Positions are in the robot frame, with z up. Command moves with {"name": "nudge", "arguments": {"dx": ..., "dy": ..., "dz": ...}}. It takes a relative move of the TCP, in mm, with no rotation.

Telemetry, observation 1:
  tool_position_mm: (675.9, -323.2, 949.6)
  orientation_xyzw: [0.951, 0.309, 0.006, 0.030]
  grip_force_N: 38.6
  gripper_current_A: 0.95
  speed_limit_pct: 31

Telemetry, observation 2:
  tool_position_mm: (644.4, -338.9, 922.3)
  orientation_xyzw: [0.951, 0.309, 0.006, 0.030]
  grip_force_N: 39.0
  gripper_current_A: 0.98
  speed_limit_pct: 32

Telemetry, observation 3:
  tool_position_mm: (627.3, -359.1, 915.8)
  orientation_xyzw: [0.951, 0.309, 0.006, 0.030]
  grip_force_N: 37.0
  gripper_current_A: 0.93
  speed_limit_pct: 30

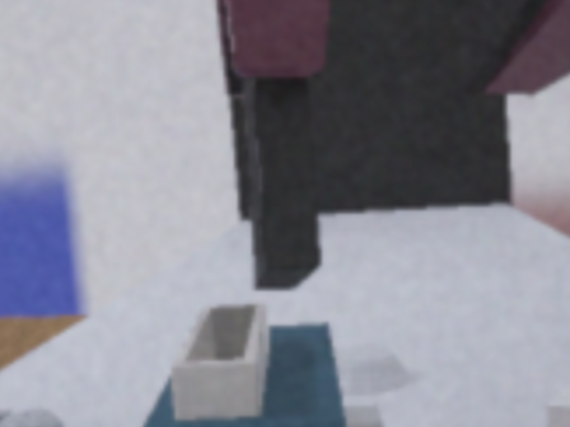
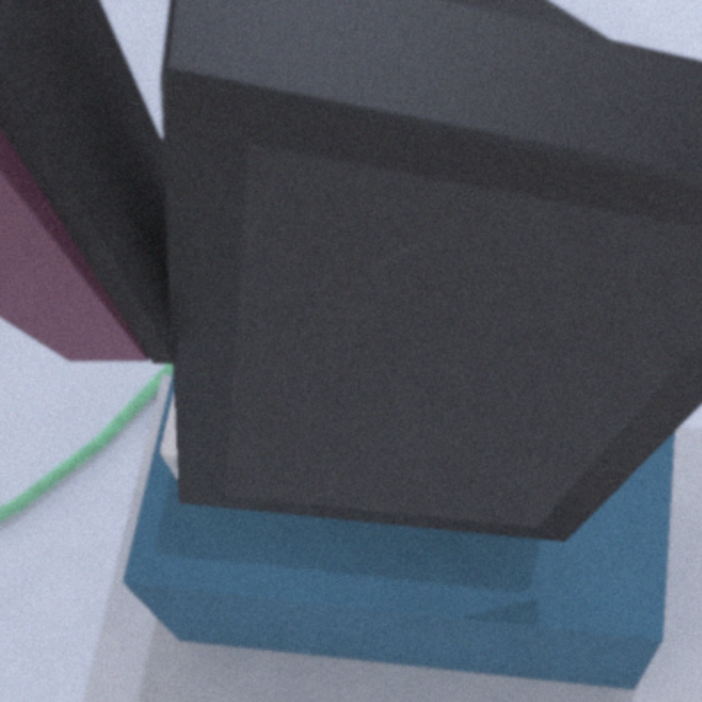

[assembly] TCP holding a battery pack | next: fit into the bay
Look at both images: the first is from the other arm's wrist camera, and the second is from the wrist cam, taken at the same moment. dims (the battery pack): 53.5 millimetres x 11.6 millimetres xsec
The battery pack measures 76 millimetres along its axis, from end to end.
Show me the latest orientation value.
[0.951, 0.309, 0.006, 0.030]

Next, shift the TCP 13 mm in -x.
{"name": "nudge", "arguments": {"dx": -13.0, "dy": 0.0, "dz": 0.0}}

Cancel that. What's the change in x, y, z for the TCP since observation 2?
(-17.1, -20.2, -6.5)
